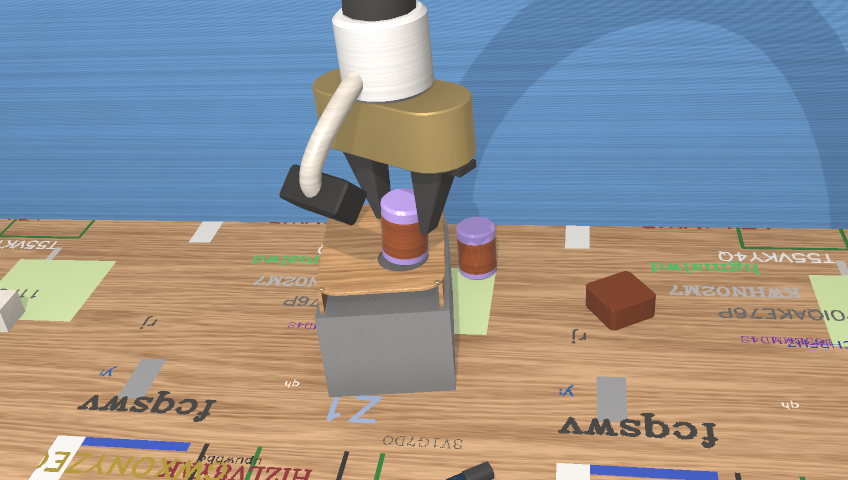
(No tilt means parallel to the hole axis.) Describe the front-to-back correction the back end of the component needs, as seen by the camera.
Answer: Leaning away from the camera
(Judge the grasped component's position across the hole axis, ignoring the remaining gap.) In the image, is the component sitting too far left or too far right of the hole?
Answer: Right
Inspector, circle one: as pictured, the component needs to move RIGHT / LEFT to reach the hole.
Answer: Left
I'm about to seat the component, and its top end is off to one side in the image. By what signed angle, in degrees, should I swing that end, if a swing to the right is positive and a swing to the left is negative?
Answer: -4°
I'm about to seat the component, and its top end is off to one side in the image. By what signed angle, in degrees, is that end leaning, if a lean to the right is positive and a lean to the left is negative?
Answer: 4°
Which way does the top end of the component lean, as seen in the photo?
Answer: Right
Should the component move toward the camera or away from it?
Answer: toward
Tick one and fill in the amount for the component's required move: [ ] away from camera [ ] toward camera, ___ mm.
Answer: Toward camera, 2 mm
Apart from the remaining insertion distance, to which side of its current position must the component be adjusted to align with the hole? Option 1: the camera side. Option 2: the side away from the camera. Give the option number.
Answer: 1
